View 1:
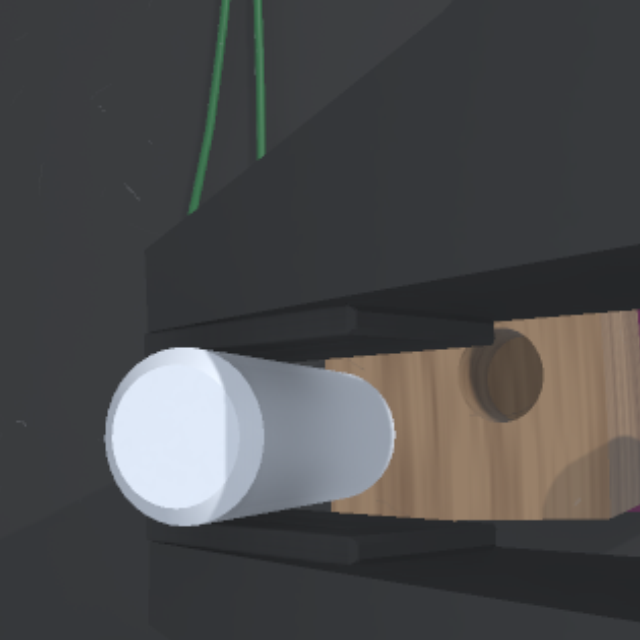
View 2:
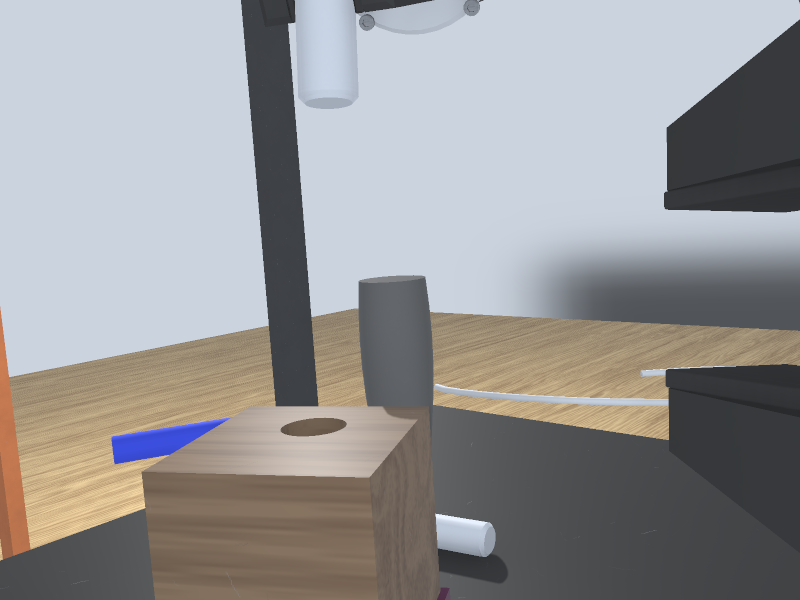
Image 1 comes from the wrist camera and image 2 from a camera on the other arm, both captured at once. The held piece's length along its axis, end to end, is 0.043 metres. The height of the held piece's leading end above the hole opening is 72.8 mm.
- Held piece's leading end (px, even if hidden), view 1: (339, 435)
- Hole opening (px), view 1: (500, 375)
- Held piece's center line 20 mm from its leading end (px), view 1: (277, 435)
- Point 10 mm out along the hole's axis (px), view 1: (484, 372)
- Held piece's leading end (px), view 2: (328, 103)
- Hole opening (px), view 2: (313, 426)
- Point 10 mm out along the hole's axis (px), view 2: (310, 384)
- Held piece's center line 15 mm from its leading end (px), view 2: (326, 35)
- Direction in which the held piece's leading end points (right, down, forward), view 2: [0.04, 1.00, 0.00]
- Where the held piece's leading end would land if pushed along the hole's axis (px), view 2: (352, 426)
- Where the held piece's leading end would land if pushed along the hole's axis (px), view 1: (508, 432)

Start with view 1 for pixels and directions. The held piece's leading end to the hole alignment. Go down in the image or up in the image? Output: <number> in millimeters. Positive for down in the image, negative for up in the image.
-9.2

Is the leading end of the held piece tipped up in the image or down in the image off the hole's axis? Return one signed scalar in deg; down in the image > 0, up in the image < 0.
0

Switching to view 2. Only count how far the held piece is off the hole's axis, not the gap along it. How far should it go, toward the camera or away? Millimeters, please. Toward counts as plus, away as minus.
-2.5 mm

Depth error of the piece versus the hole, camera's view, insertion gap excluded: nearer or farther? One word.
nearer

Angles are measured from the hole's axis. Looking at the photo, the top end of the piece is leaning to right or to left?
right

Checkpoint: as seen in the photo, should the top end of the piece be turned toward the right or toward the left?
left
